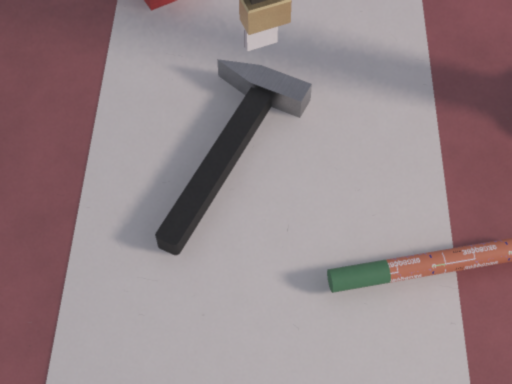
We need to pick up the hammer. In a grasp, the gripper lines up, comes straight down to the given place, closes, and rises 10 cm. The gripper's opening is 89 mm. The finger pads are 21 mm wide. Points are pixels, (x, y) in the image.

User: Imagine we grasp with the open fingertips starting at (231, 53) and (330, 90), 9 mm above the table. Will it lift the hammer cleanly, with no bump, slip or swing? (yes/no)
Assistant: no
